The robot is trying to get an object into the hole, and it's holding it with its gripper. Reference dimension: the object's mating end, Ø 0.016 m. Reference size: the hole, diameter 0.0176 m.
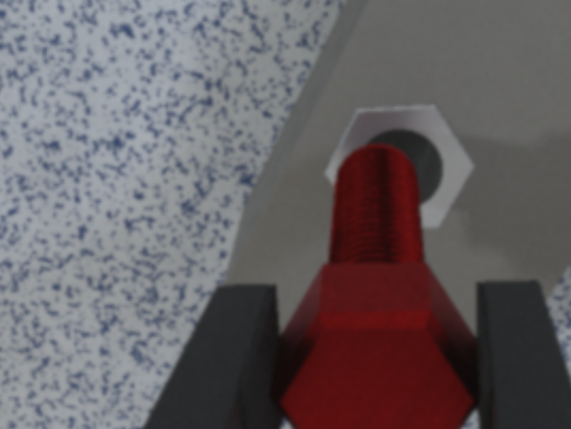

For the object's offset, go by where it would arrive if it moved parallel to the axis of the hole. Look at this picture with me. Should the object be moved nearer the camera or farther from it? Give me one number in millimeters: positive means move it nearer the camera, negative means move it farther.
-2.1 mm
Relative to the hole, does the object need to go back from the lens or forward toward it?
Back from the lens, 2.1 mm.
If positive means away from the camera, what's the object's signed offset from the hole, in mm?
-2.1 mm
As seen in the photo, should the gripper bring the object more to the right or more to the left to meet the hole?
It should bring it more to the right.
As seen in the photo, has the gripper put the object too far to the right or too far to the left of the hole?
It has put it too far to the left.
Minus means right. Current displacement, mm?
4.5 mm
